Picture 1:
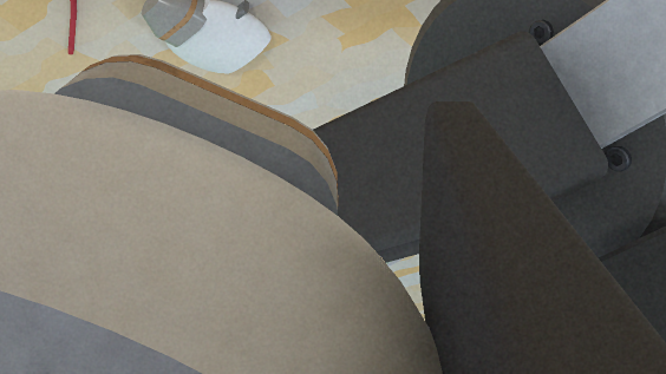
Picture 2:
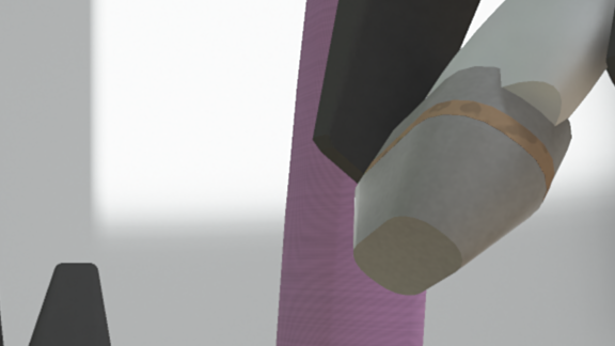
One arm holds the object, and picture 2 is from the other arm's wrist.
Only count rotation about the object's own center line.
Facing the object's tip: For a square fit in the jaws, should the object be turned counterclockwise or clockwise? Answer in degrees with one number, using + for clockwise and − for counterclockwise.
24.5
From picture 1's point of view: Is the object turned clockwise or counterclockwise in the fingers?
clockwise
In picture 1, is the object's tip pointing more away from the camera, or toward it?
away
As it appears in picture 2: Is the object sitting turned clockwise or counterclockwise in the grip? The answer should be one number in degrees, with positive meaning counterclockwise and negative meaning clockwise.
24.5
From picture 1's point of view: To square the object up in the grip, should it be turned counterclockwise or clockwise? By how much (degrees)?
counterclockwise, 24.5°
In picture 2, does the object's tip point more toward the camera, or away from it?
toward
